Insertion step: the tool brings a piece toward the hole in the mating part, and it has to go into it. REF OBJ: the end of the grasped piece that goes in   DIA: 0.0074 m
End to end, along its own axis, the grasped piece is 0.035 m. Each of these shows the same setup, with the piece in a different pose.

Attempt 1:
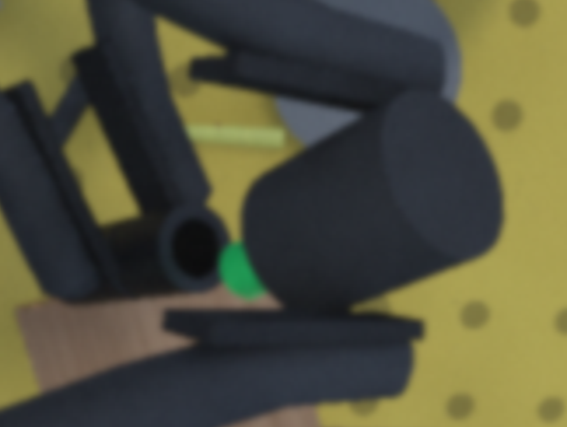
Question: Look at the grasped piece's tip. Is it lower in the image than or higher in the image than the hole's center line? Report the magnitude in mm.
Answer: 3.9 mm lower

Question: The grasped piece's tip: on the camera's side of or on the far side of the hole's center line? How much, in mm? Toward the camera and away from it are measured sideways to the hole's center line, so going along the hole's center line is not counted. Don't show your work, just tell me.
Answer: 0.6 mm to the camera's side
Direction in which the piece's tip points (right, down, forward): [-0.77, 0.28, 0.57]

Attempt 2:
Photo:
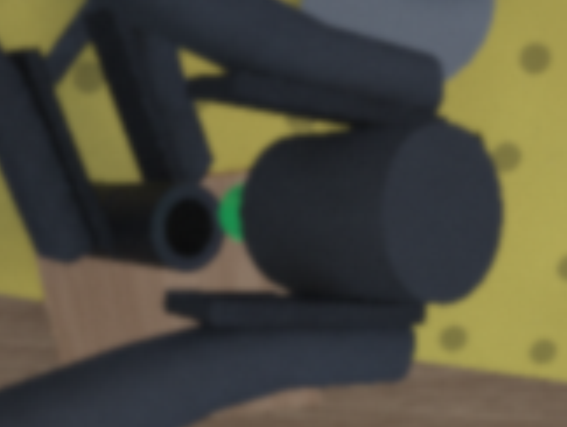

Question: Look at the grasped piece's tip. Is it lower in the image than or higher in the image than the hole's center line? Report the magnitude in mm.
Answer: 2.5 mm higher

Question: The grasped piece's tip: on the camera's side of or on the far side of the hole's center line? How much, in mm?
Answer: 0.5 mm to the far side
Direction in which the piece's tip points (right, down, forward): [-0.78, -0.05, 0.62]

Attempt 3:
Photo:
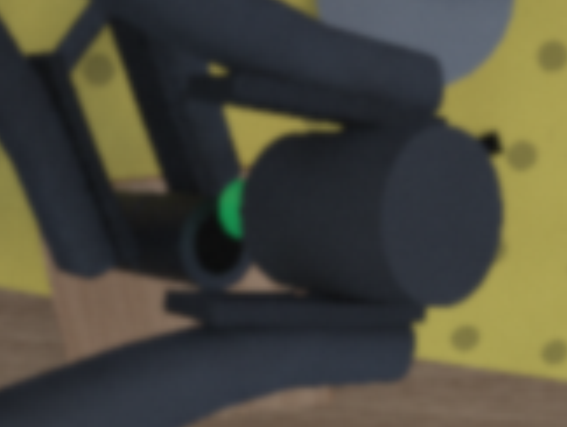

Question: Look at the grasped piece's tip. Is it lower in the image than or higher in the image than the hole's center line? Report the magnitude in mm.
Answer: 4.8 mm higher

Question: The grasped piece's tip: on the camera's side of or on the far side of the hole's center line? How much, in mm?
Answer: 0.8 mm to the far side
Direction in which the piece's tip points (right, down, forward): [-0.78, -0.08, 0.62]
